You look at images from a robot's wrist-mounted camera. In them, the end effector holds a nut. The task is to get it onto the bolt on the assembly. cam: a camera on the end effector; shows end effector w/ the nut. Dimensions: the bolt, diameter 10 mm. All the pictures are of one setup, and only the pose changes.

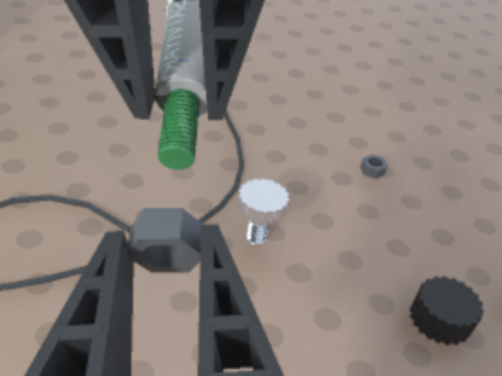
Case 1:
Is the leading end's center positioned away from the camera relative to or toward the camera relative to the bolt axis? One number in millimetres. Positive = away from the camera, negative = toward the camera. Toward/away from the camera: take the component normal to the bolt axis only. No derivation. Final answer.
0
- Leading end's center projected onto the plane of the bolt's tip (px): (176, 158)

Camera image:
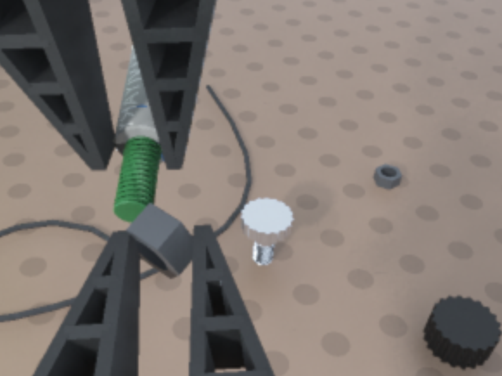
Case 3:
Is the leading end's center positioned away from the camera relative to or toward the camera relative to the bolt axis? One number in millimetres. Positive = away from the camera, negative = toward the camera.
-4
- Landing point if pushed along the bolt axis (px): (174, 210)

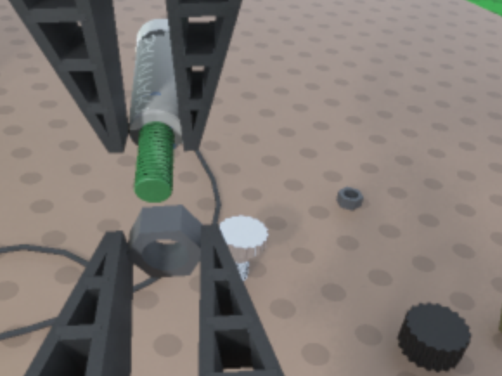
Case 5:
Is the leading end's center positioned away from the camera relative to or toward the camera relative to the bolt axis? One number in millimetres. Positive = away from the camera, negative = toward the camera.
-1
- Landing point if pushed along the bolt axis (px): (169, 190)

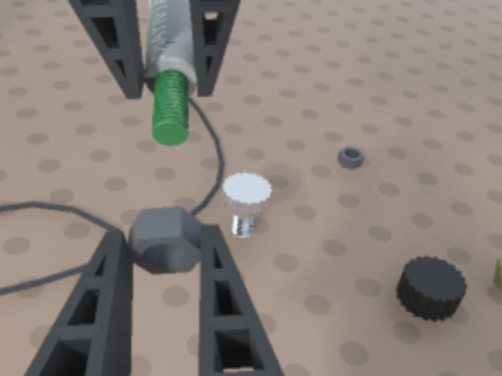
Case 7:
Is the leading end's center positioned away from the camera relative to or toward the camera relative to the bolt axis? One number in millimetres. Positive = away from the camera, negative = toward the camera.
0
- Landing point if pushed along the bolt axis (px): (170, 134)

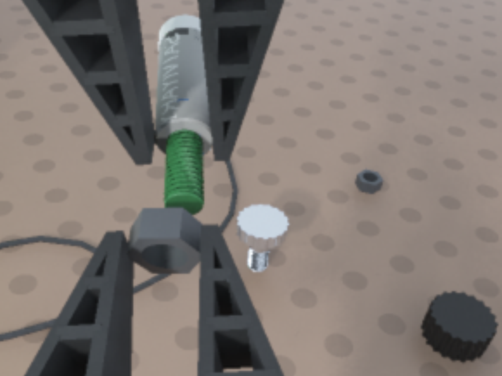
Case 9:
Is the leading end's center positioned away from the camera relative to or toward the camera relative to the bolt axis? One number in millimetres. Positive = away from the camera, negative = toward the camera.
2
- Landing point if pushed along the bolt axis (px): (169, 210)

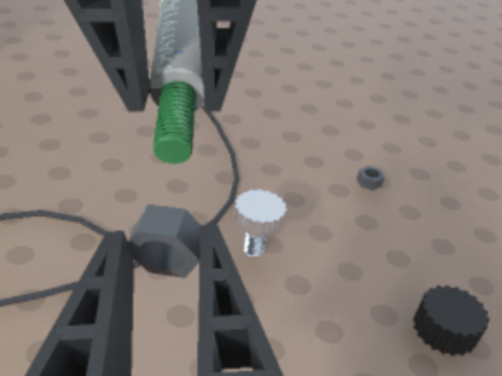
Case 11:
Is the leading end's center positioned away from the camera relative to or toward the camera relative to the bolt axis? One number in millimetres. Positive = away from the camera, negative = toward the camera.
8
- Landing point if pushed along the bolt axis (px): (177, 172)
